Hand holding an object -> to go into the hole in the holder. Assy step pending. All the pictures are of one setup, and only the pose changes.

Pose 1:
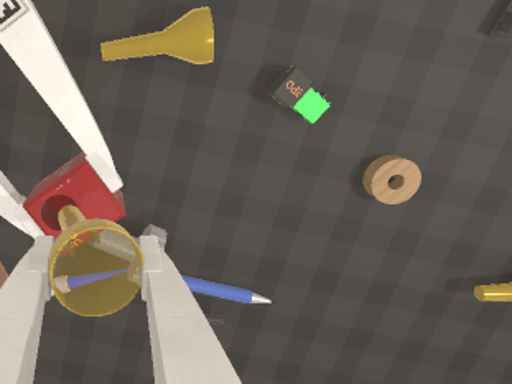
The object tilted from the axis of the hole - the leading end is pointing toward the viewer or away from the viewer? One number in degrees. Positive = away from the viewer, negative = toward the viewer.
4

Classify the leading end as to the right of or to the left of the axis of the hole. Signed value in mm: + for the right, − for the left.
5.1

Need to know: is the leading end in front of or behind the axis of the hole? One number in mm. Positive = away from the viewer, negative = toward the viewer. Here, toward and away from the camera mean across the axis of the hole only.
-1.6

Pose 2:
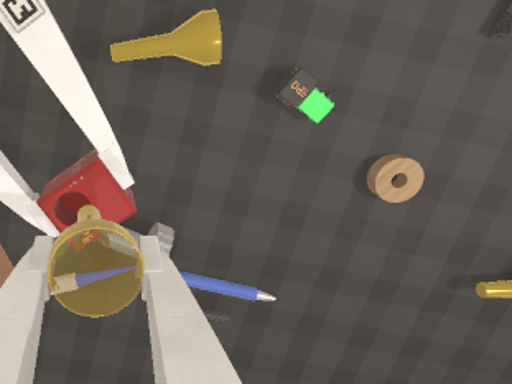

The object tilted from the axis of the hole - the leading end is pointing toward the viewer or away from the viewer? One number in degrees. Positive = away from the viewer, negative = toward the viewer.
1

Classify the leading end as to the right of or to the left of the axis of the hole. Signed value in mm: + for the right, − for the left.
8.8

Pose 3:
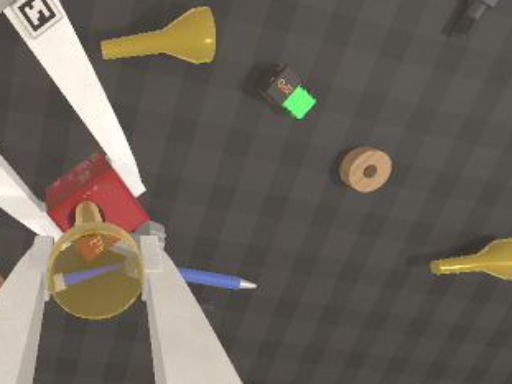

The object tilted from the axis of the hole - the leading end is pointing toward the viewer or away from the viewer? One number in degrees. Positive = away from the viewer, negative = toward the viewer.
1

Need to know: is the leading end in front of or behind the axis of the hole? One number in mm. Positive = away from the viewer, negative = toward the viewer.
-5.4

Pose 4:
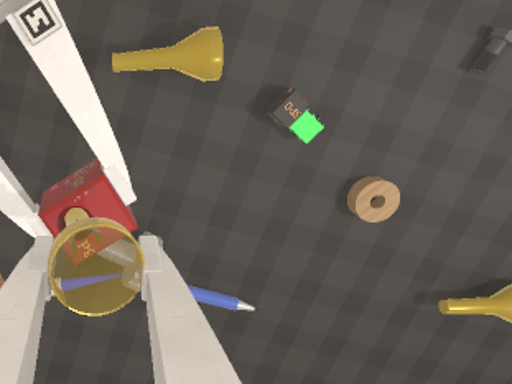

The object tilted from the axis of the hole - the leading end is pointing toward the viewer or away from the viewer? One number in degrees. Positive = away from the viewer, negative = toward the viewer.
3

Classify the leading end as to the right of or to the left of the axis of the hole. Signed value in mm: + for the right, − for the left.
0.5

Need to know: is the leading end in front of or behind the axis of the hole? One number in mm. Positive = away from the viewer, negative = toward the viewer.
-5.9

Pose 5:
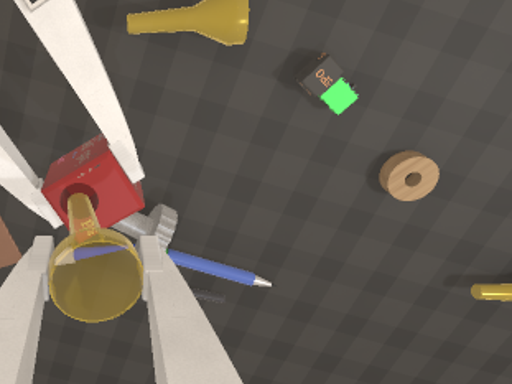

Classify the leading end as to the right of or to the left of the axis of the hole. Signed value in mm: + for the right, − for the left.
0.0

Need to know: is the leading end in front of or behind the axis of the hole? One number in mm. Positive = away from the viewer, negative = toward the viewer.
0.0
